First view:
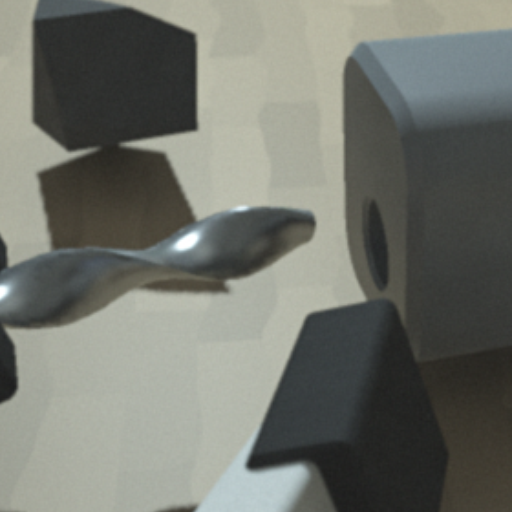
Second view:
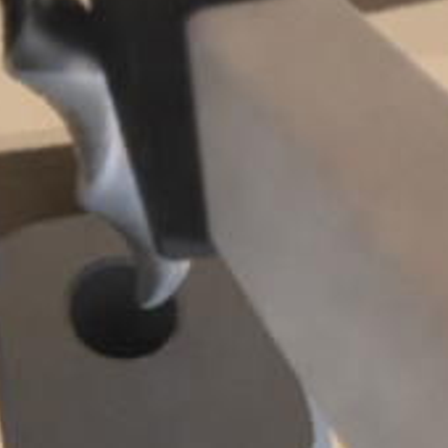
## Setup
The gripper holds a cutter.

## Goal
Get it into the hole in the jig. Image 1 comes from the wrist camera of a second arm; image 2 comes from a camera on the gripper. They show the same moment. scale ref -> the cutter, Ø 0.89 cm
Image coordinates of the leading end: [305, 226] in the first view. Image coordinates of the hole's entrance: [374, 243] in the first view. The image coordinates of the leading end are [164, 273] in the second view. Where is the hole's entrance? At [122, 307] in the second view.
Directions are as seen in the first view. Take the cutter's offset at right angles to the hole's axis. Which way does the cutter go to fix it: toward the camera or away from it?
Toward the camera, 3 mm.
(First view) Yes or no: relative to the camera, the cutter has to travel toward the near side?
Yes
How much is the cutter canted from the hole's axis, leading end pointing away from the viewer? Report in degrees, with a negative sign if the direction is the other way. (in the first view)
10
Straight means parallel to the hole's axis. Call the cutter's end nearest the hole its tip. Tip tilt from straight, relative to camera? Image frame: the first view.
10° away from the camera.
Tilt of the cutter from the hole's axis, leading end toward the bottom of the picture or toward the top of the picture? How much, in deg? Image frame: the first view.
Up, 6°
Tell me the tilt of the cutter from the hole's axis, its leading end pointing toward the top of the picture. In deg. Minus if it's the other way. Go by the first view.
6
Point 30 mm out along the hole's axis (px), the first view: [138, 277]
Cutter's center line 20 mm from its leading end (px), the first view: [155, 264]
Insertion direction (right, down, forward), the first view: [0.93, -0.16, 0.32]
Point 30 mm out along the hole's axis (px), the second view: [104, 149]
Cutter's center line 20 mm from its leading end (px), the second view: [113, 172]
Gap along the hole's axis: 8 mm
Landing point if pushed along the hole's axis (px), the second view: [167, 312]
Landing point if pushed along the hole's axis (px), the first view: [365, 218]
